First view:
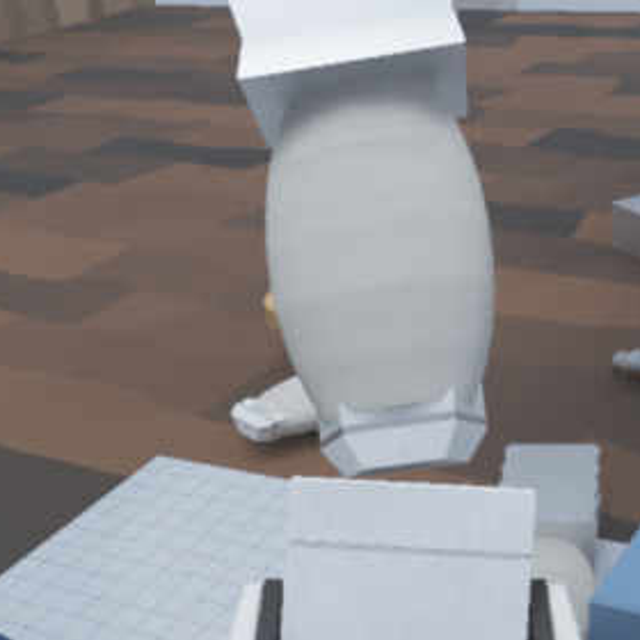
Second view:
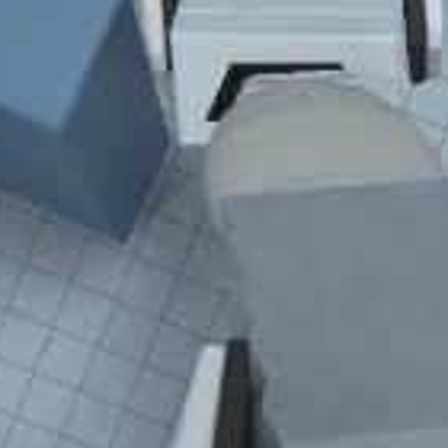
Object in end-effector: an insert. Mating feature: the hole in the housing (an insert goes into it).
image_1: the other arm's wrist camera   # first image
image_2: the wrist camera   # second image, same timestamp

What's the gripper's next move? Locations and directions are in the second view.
Swing the insert's tail end 11 deg left and 3 deg away from the camera, pivoting on its tip. Move the insert 1.2 mm left and 1.4 mm away from the camera. Then push it straight in.
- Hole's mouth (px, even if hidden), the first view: (416, 491)
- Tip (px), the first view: (405, 467)
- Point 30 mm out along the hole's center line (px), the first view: (431, 252)
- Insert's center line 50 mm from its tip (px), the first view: (355, 67)
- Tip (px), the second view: (296, 93)
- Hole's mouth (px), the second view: (287, 92)
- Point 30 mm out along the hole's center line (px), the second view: (270, 200)
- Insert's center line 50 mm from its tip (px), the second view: (357, 285)
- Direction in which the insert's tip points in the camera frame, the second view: [-0.18, -0.60, 0.78]
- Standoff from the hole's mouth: 2.8 mm
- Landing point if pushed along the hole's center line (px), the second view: (297, 84)
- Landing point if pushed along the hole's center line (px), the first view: (404, 489)
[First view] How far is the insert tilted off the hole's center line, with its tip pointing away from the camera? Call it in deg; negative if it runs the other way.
0
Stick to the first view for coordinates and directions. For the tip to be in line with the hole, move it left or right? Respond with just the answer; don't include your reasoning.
Right
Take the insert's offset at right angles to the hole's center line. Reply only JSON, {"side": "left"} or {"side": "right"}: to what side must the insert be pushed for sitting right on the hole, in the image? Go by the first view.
{"side": "right"}
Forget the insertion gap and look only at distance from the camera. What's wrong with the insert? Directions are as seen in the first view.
Too close to the camera.
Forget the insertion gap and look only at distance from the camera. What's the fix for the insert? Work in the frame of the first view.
Move it away from the camera.
